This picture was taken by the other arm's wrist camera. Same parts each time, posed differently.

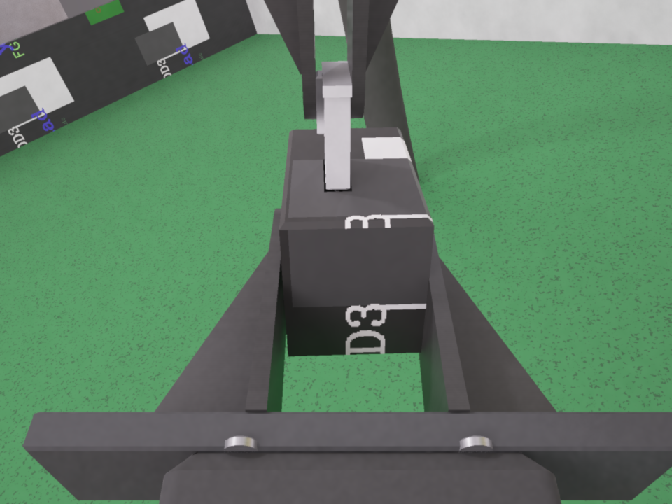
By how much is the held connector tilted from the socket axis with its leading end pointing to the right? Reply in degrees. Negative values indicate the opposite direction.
0

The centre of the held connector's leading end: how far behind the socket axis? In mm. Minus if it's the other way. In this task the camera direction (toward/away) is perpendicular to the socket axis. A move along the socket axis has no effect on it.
0

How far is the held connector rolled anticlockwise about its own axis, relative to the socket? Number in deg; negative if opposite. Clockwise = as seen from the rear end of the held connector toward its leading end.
0

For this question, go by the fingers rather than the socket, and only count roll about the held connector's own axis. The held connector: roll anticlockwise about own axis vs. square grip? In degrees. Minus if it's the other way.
0

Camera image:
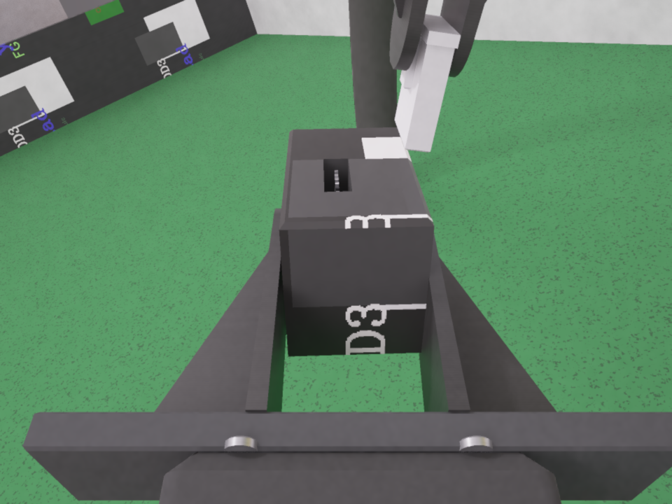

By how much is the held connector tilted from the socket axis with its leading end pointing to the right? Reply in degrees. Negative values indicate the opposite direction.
-8

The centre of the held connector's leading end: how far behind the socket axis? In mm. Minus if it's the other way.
-4

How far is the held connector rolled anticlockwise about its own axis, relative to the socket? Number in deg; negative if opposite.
0

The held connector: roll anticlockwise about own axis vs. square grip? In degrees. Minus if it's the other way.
0
